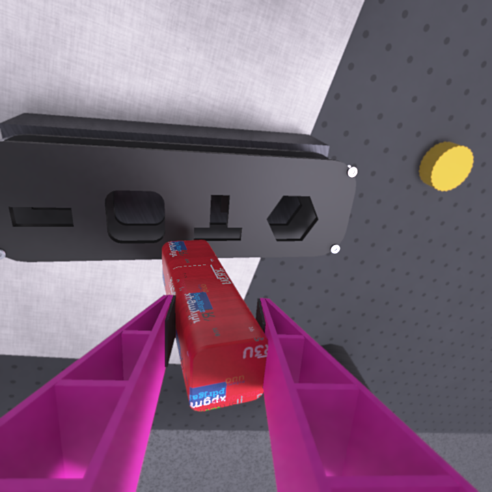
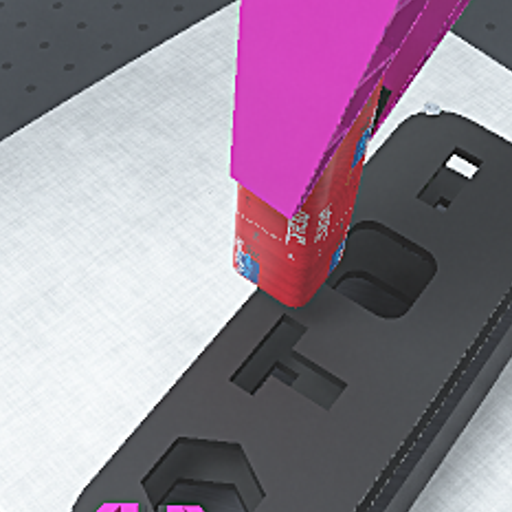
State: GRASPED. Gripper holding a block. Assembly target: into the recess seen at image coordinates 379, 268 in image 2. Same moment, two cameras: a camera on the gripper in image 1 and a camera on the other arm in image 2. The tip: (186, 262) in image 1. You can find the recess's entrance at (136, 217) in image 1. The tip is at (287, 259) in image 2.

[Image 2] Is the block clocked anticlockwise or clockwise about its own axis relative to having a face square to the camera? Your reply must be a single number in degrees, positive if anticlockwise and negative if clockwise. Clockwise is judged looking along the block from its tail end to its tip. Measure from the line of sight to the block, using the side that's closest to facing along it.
-27
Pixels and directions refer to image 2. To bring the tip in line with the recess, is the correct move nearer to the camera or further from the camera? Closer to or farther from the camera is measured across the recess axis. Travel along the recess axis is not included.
Further
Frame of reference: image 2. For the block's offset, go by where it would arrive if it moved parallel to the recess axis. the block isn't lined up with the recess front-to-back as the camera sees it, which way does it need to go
back, away from the camera
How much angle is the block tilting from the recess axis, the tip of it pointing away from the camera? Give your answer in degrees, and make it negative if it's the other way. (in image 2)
6
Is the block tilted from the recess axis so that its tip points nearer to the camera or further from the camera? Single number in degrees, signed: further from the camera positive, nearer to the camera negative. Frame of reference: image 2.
6
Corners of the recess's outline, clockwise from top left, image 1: (103, 189), (164, 191), (165, 243), (108, 243)
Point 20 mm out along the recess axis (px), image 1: (132, 233)
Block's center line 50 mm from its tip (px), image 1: (207, 317)
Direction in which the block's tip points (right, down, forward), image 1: [-0.32, -0.37, 0.87]
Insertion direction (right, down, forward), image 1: [-0.22, -0.42, 0.88]
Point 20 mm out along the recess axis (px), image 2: (390, 226)
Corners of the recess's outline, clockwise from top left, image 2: (363, 213), (445, 261), (396, 327), (311, 275)
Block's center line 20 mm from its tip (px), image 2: (293, 220)
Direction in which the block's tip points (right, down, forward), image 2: [-0.05, 0.44, 0.90]
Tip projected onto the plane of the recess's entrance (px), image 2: (282, 293)
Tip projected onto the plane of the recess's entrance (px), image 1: (184, 248)
